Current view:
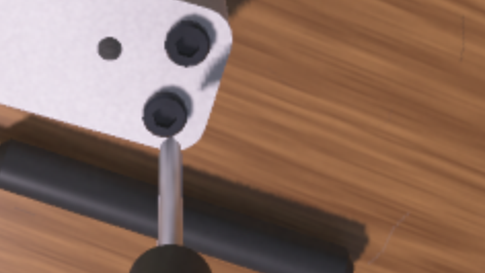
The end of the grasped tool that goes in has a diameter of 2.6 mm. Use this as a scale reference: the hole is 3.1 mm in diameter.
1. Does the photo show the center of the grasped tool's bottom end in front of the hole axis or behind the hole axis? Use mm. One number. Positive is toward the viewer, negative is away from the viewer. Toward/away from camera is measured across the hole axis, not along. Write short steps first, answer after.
Tip at [170, 137], hole at [109, 48]
Gap along the axis ≈ 6.7 mm
Pushed straight in, it lands at [170, 118]
Its miss has a component of 64.8 px away from the viewer
Scale that way ≈ 7.53 px/mm
Offset = 64.8 / 7.53 = 8.6 mm
=> -8.6
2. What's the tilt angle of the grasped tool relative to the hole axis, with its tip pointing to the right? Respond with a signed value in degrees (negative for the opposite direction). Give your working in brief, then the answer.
Tip at [170, 137]
30 mm back along its center line: [170, 248]
If it were straight, that would be at [170, 248]
The difference has a component of 0.1 px to the right
At about 10.21 px/mm, that's 0.1 / 10.21 = 0.0 mm
Its rear end leans asin(0.0 / 30) = 0° that way
=> 0
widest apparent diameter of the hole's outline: 25 px
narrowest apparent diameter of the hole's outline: 24 px
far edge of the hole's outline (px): [108, 60]
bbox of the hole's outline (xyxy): [97, 37, 122, 60]
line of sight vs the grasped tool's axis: 21°
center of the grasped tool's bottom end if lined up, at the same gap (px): [107, 65]
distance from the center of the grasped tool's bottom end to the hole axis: 12.0 mm
